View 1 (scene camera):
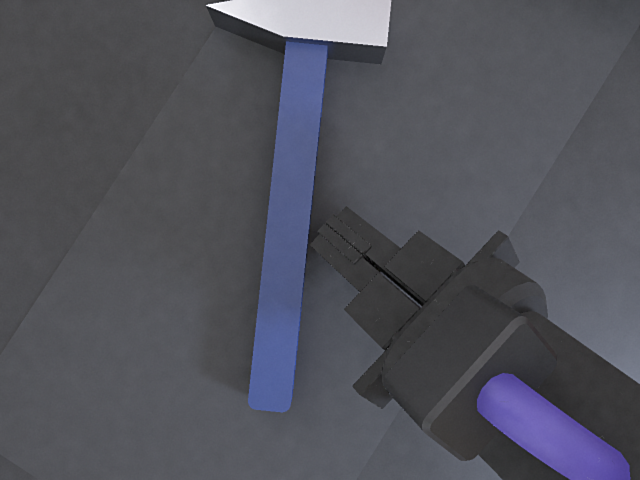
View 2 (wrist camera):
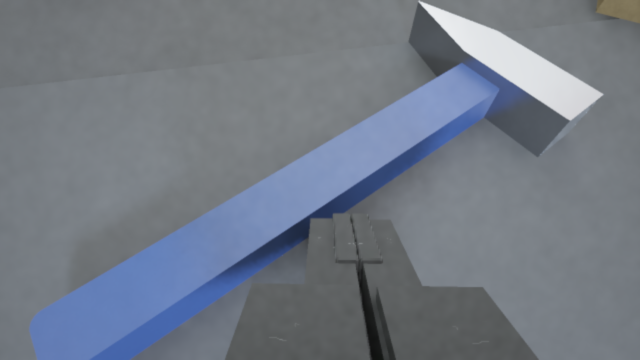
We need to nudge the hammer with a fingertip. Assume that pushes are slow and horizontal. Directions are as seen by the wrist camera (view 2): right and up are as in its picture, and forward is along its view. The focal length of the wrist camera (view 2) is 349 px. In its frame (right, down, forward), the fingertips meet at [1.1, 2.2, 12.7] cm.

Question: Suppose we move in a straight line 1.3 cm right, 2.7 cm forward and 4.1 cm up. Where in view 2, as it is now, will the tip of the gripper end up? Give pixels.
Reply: [372, 135]

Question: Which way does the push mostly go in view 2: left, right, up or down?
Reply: up

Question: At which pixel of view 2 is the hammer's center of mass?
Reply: [479, 90]

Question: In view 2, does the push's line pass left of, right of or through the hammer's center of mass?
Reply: Left of it

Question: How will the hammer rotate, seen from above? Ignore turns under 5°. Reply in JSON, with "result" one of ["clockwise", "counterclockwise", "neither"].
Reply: {"result": "clockwise"}

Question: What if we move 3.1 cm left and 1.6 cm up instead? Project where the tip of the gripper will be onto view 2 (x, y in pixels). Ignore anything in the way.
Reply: [263, 195]
